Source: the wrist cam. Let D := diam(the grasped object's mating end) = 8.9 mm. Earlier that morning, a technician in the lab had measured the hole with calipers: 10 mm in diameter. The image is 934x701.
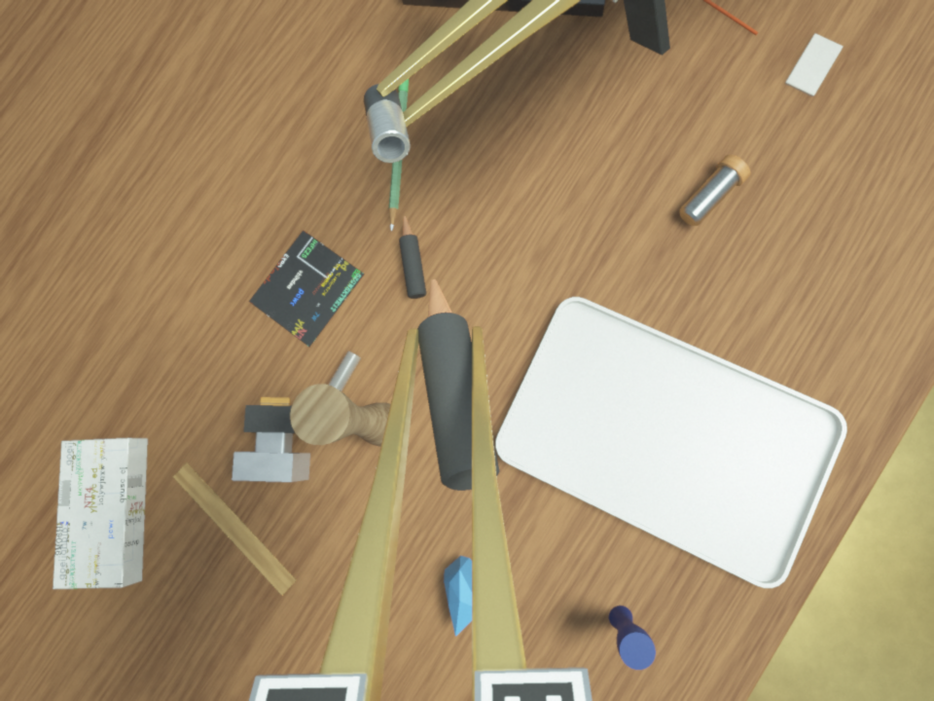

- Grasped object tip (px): [433, 281]
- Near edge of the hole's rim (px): [388, 136]
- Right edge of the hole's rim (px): [404, 145]
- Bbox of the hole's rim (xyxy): [377, 136, 404, 159]
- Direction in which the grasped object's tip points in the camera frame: [-0.17, -0.81, 0.56]
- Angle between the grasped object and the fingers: 22 degrees
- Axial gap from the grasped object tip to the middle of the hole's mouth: 65.0 mm
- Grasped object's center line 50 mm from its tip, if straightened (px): [464, 423]
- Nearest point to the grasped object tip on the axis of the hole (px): [418, 283]

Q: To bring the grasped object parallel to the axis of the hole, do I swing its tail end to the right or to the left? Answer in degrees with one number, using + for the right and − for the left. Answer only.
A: 1

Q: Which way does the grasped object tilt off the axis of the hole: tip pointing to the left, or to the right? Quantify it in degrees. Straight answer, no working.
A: Right, 1 degree

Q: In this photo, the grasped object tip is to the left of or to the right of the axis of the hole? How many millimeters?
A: Right, 4.6 mm
